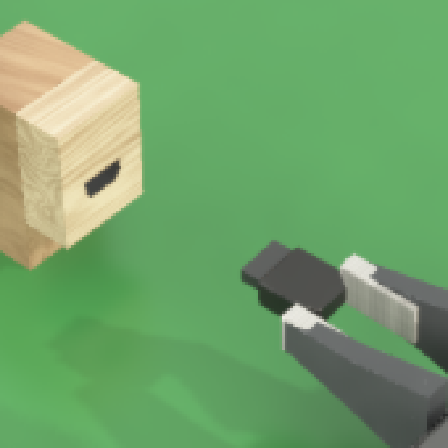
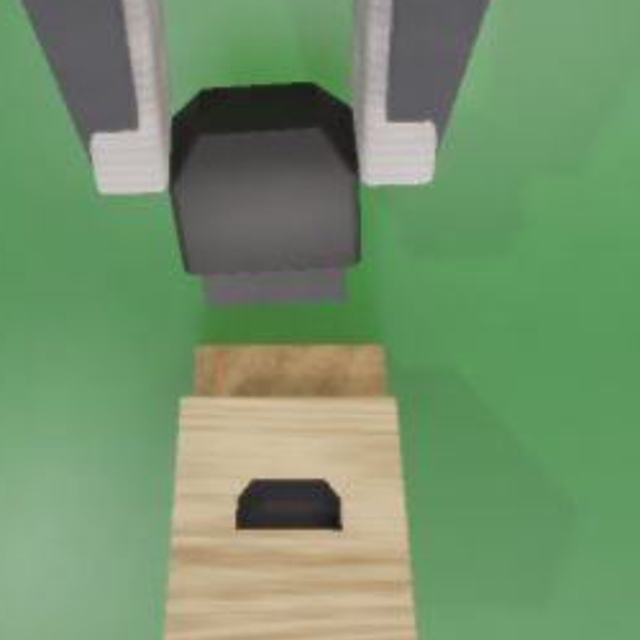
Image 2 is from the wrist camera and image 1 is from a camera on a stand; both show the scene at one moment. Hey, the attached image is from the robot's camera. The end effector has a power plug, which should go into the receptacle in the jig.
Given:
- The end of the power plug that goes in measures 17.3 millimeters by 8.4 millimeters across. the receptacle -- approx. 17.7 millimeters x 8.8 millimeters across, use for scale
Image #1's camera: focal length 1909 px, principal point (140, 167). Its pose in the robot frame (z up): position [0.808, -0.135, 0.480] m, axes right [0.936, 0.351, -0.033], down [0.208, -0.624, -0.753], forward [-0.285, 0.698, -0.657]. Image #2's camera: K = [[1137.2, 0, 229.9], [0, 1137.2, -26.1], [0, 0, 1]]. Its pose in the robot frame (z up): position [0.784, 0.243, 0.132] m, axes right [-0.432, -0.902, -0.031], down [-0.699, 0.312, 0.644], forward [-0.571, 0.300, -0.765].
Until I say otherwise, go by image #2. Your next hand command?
Turn the power plug 2 deg clockwise, as seen from its back end. Move the power plug 3.7 mm away from the camera. Then slide it straight in.
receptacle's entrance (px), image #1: (103, 179)
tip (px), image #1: (257, 263)
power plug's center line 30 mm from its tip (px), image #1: (330, 304)
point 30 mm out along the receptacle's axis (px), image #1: (167, 218)
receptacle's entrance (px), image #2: (288, 503)
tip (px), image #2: (275, 276)
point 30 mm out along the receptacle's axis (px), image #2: (284, 411)
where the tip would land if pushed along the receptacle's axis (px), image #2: (288, 526)
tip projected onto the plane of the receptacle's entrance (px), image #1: (102, 171)
